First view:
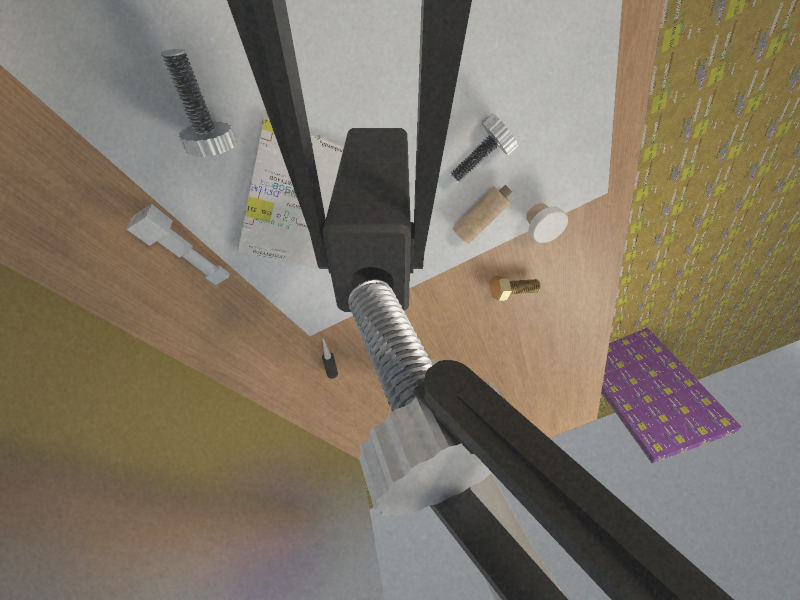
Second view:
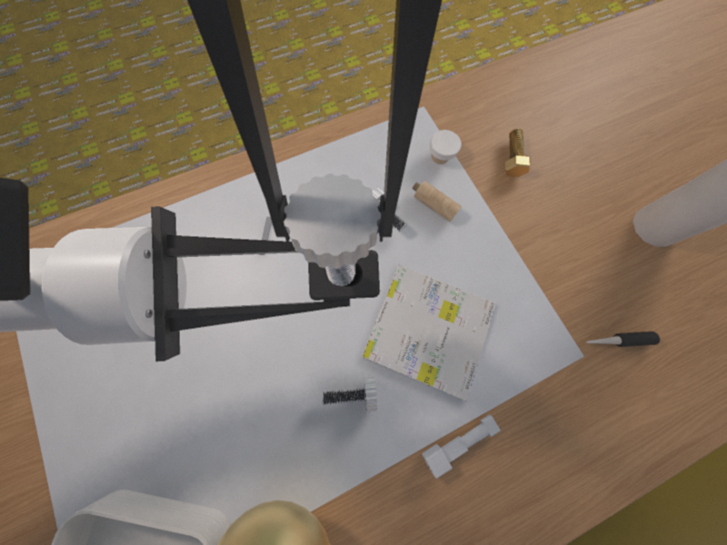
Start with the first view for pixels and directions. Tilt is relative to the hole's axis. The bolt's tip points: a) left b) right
a
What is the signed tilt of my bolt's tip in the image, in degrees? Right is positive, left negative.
-21°
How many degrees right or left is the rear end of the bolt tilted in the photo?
21° right.
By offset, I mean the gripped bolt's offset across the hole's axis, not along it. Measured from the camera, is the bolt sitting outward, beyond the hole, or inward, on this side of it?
Inward
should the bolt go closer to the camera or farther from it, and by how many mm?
farther from the camera, 5 mm
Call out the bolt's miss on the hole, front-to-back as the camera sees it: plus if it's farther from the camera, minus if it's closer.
-5 mm
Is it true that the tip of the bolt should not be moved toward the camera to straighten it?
No
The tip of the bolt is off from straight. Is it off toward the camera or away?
away
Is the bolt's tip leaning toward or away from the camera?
It's leaning away from the camera.
